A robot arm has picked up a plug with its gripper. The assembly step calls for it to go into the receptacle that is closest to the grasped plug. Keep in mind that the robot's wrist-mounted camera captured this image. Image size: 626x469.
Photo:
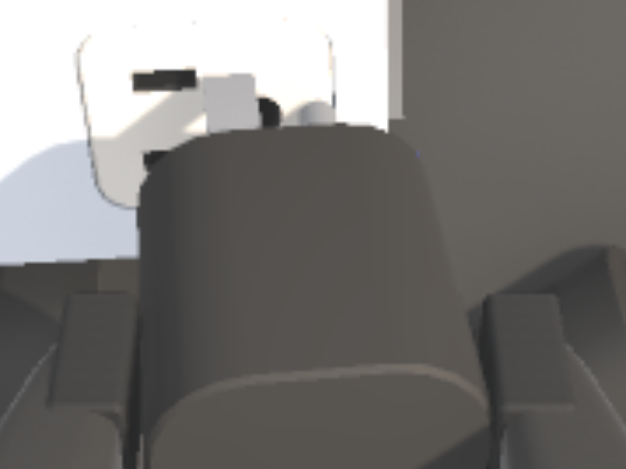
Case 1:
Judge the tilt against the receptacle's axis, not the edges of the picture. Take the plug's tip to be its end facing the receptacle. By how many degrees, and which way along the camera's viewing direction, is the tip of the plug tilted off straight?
2° away from the camera
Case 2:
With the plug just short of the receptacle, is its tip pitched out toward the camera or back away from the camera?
Back away from the camera
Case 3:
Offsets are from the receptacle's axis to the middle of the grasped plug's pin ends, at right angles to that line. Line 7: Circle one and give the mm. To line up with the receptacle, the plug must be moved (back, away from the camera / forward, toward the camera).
Back, away from the camera, 0.9 mm
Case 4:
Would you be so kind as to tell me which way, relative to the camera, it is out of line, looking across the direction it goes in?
Toward the camera
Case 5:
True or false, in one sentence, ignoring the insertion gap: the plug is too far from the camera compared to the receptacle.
False, it is not too far from the camera.
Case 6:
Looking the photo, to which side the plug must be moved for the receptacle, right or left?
Left
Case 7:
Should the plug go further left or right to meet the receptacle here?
left
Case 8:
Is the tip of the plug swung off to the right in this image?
No.
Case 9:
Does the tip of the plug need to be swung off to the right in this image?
Yes.
